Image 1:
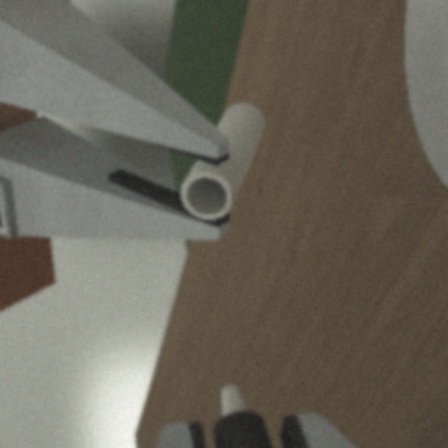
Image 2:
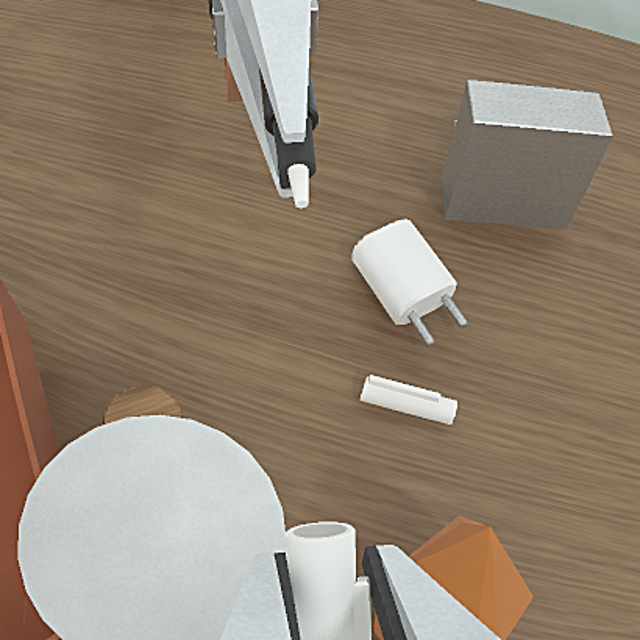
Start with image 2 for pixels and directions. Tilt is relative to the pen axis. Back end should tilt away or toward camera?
toward

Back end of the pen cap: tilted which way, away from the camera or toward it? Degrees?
Away from the camera, 21.7°

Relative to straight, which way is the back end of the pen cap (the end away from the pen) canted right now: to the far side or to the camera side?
Far side

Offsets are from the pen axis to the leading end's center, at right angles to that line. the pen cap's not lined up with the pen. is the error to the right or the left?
to the left

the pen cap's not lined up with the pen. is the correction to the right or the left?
to the right

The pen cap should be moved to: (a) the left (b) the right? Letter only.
b

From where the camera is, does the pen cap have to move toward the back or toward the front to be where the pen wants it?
front
